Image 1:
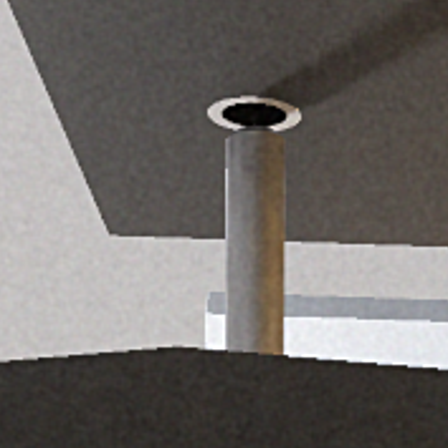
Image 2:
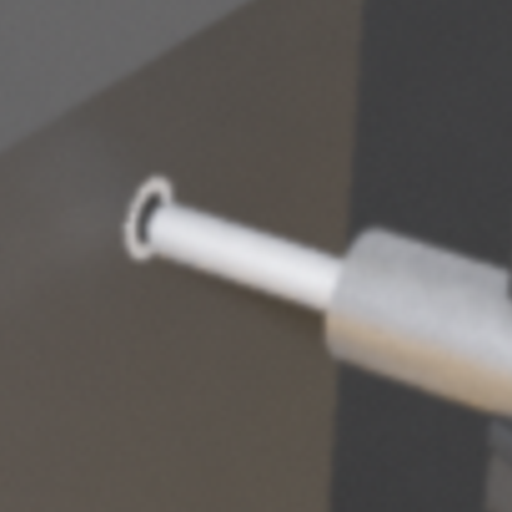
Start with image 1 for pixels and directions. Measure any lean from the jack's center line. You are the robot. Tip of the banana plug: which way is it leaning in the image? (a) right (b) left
b
